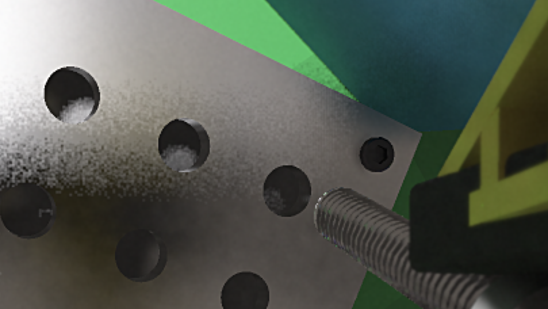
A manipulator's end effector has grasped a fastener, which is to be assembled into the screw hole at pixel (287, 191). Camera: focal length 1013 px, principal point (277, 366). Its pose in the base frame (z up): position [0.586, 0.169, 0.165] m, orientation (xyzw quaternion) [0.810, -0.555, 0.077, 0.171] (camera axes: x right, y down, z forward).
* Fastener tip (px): (338, 214)
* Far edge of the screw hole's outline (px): (311, 193)
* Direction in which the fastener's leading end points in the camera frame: [-0.31, -0.36, 0.88]
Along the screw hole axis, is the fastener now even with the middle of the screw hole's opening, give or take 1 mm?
No
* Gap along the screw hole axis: 33.5 mm
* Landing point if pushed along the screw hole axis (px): (247, 201)
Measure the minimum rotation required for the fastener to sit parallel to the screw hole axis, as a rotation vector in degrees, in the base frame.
[-4, 9, 0]
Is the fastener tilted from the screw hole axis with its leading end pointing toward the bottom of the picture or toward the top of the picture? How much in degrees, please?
10° up
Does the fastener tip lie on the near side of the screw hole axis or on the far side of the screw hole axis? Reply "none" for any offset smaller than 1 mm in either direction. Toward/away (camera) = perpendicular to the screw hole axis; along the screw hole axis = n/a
Near side
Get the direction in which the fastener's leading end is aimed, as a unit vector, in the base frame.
[0.16, 0.07, -0.98]
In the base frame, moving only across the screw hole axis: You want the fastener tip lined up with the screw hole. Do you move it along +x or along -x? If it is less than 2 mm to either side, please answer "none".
+x
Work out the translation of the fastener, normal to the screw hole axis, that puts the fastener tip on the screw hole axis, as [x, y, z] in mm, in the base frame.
[3.4, -4.7, 0.0]
